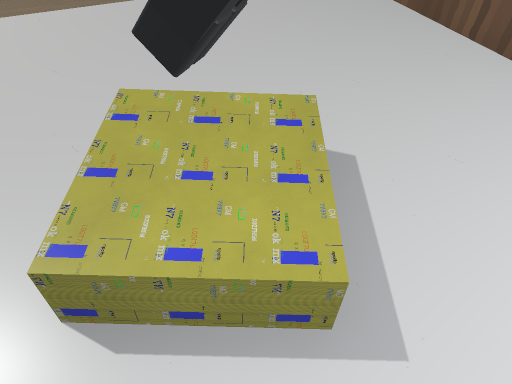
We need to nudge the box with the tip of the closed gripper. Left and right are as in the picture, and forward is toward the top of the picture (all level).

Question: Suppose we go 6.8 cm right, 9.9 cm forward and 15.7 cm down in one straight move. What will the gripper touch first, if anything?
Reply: The box
